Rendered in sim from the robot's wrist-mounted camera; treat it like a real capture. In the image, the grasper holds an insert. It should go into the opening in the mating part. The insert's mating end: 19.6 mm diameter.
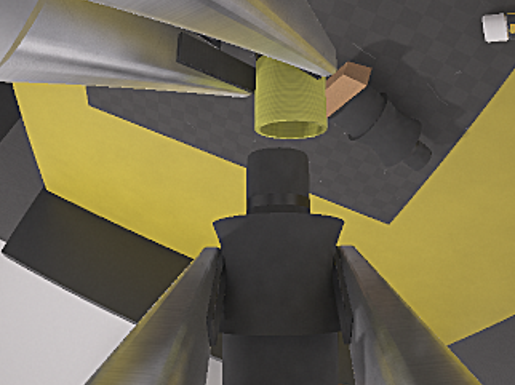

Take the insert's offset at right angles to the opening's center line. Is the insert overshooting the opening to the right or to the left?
left
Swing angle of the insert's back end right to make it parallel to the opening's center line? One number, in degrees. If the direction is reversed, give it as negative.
-0.5
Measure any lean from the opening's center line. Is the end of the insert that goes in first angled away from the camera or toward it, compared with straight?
away
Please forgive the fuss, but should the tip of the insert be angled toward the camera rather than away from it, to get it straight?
Yes
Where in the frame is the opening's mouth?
[291, 129]
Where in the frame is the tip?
[277, 156]
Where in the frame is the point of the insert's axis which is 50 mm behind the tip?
[279, 317]
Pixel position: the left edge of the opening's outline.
[259, 130]
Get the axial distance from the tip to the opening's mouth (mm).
8.5 mm
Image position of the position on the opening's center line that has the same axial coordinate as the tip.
[291, 155]
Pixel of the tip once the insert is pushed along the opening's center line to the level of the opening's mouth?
[277, 131]
